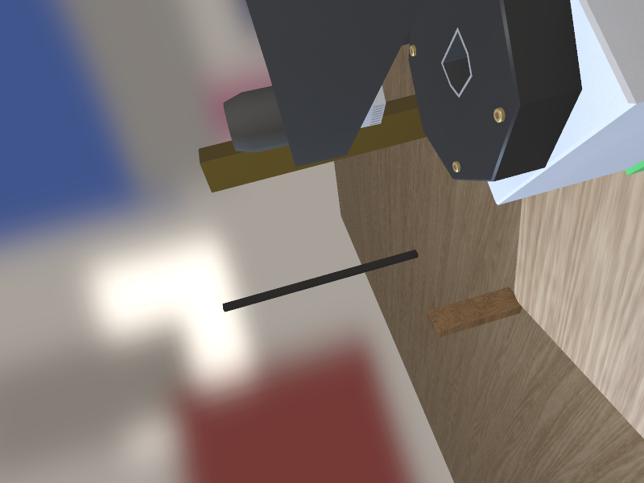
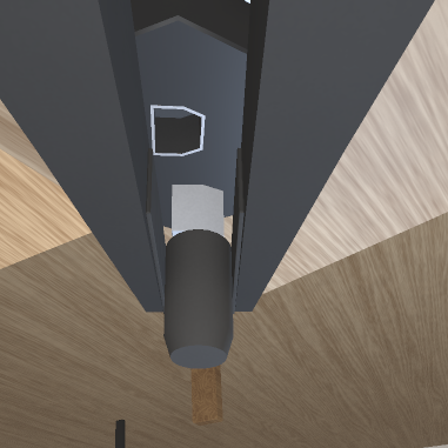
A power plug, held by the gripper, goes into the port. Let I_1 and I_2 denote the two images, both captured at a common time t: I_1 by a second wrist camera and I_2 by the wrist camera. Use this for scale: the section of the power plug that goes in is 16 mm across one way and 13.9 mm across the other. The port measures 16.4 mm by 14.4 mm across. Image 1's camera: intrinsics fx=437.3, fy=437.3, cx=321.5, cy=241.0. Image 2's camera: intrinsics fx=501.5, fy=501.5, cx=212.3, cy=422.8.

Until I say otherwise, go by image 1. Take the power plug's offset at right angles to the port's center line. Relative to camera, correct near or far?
Far

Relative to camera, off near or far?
Near

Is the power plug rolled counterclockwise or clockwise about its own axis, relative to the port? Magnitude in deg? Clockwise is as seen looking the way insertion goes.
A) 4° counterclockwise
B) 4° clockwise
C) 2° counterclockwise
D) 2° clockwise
A

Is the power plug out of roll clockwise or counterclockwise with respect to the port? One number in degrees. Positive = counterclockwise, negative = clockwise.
4

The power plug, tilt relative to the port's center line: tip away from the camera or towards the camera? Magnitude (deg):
towards, 1°

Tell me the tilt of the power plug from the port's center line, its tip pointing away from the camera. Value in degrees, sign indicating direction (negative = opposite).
-1

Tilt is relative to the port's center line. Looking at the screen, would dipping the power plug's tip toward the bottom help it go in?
No

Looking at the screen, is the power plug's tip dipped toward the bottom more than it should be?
Yes
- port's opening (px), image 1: (457,66)
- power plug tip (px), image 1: (377,95)
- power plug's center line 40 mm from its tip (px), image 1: (254,121)
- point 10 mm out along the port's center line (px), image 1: (429,73)
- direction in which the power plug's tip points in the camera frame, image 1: [0.97, -0.23, 0.08]
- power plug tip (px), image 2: (198,204)
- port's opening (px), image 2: (177,132)
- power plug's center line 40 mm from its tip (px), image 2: (198,330)
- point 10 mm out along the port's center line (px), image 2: (178,158)
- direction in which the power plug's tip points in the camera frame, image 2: [-0.01, -0.96, 0.29]
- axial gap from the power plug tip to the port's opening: 30.2 mm
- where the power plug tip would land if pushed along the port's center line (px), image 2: (195,121)
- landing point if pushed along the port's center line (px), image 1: (466,72)
